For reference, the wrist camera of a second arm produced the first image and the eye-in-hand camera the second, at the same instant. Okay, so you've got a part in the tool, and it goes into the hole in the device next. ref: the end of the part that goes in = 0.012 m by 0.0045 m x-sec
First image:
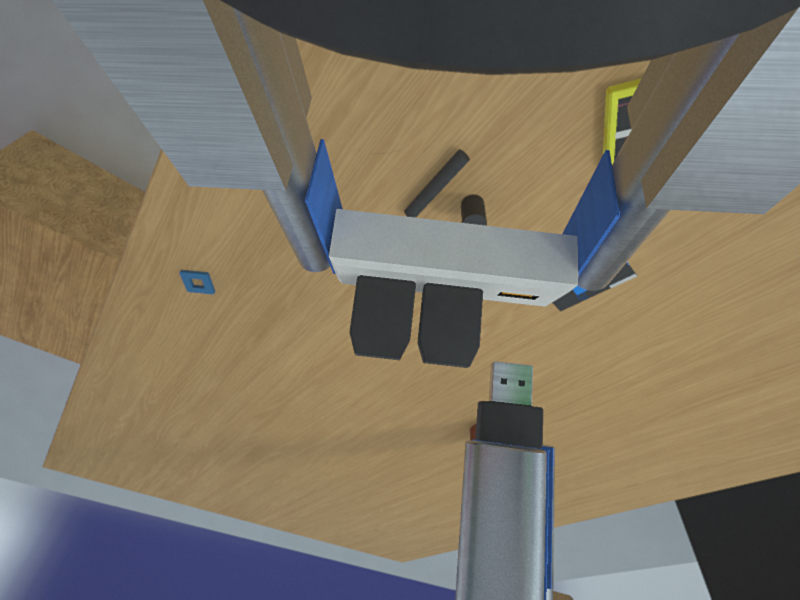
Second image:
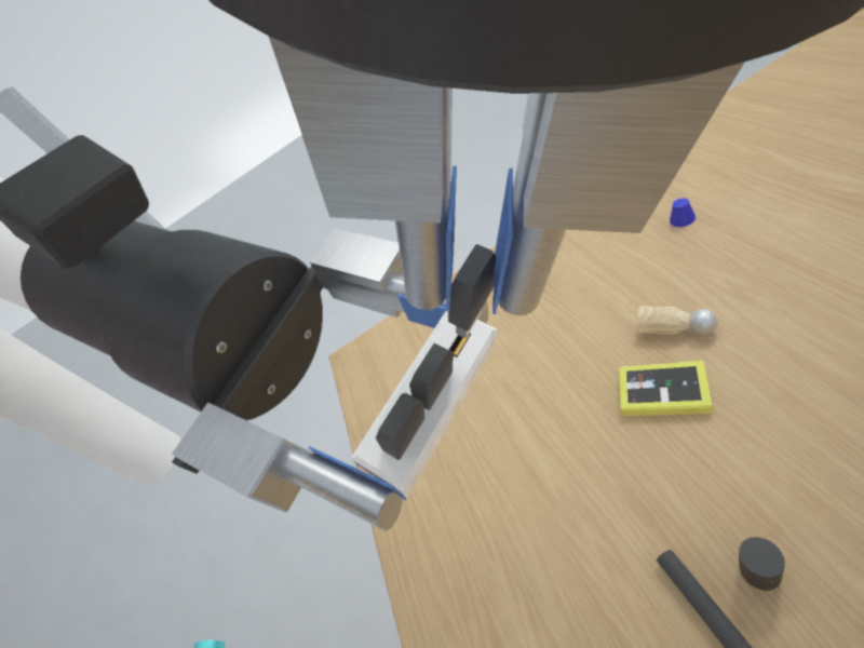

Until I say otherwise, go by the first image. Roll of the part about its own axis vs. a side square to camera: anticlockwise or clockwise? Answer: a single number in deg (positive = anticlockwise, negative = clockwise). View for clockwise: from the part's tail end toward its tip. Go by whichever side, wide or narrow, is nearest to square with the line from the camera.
-15

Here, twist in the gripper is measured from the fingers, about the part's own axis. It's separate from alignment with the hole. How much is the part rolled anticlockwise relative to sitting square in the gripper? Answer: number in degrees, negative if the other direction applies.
-24

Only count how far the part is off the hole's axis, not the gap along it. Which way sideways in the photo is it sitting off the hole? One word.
left

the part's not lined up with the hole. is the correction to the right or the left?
to the right

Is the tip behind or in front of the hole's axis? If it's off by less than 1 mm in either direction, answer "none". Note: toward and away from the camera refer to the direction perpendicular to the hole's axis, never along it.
Behind

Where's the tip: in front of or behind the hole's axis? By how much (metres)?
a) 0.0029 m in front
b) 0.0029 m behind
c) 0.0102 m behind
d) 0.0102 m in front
b
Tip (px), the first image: (511, 364)
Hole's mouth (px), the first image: (517, 296)
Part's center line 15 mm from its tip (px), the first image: (509, 414)
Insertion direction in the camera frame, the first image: [0.11, -0.96, 0.24]
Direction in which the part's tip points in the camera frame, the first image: [0.11, -0.96, 0.24]
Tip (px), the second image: (468, 322)
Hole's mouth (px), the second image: (459, 343)
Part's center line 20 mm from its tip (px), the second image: (471, 293)
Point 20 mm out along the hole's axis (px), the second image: (460, 319)
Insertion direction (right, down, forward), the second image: [0.03, 0.45, 0.89]
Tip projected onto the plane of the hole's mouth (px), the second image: (466, 346)
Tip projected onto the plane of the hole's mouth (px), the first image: (514, 298)
